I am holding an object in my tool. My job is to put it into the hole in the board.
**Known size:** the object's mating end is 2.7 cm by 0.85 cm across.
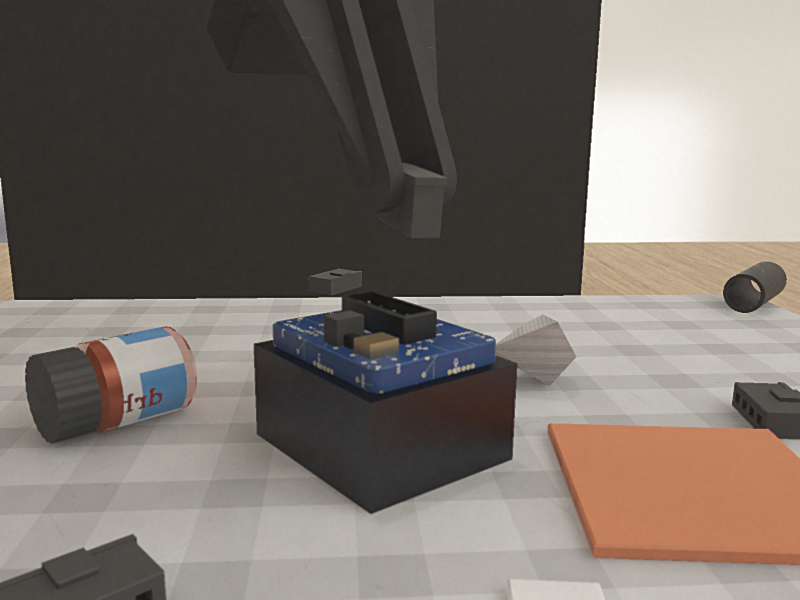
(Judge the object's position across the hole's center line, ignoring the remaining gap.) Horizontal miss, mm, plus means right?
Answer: 5 mm
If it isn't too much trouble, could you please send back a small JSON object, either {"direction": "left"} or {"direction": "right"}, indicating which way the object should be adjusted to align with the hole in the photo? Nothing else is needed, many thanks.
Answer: {"direction": "left"}
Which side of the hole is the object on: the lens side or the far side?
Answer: the far side
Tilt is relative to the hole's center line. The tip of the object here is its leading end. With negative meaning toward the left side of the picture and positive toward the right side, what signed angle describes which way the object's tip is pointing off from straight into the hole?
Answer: -3°
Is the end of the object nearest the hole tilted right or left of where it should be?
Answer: left
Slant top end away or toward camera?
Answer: away
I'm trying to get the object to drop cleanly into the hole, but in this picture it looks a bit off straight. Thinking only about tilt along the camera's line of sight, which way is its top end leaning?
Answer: Toward the camera
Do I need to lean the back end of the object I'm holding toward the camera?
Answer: No.
